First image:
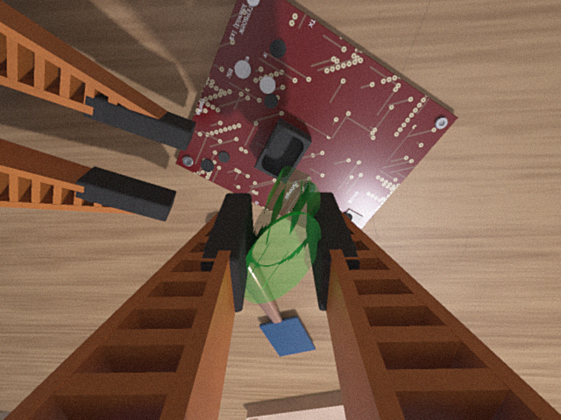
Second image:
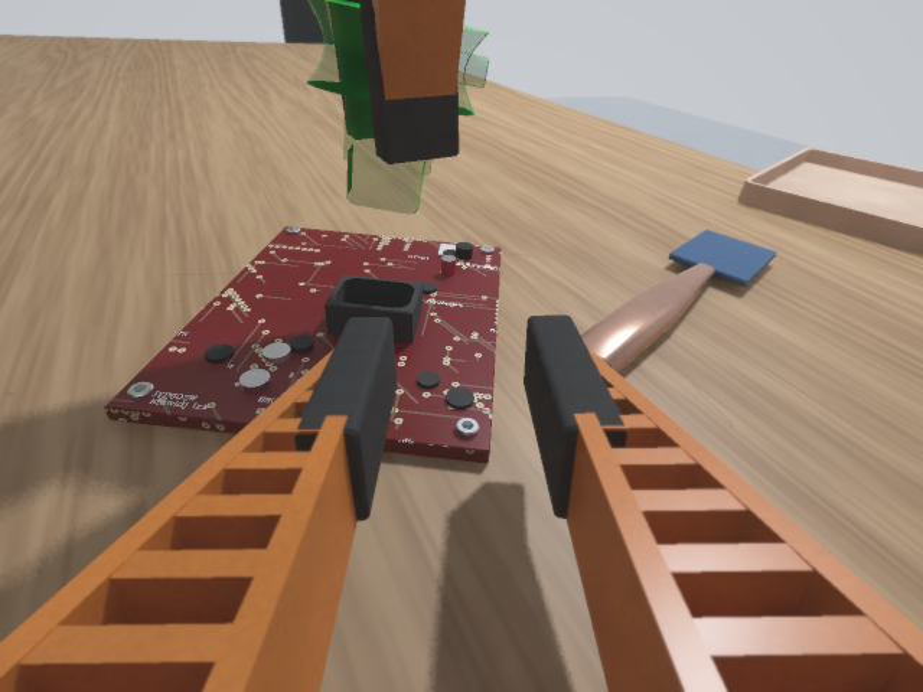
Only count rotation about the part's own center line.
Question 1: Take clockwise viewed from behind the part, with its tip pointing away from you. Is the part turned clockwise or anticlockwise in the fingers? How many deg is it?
clockwise, 25°

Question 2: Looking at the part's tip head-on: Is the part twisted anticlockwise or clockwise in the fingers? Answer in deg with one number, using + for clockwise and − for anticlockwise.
-25

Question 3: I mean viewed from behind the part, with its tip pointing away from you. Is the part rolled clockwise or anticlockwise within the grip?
clockwise

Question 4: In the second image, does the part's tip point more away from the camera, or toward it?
away
